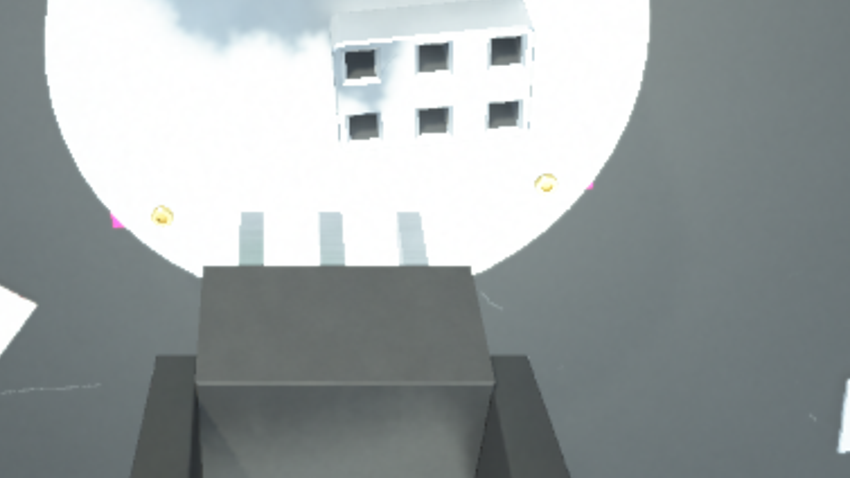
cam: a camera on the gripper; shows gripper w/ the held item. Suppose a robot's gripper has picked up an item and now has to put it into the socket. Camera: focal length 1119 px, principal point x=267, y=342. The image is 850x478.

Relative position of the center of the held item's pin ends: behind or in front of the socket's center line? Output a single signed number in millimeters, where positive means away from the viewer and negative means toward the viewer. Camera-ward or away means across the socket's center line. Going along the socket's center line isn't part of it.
8.8

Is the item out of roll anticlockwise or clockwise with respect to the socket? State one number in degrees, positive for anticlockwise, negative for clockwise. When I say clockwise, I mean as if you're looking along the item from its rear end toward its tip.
-6

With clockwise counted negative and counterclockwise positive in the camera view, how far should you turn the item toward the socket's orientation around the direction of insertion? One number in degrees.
+6°

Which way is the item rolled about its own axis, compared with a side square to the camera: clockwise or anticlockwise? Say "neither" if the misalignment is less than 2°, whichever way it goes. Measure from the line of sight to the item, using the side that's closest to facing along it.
Clockwise

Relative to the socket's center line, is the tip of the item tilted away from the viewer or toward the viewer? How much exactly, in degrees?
1° toward

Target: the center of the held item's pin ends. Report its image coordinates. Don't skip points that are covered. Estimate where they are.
x=328, y=251

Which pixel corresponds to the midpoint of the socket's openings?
x=433, y=92

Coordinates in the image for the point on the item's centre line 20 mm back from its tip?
x=333, y=338

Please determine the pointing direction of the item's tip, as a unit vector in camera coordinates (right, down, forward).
[0.00, -0.69, 0.73]

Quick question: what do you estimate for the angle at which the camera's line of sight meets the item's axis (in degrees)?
39

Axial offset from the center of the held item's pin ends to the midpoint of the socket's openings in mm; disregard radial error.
28.0 mm
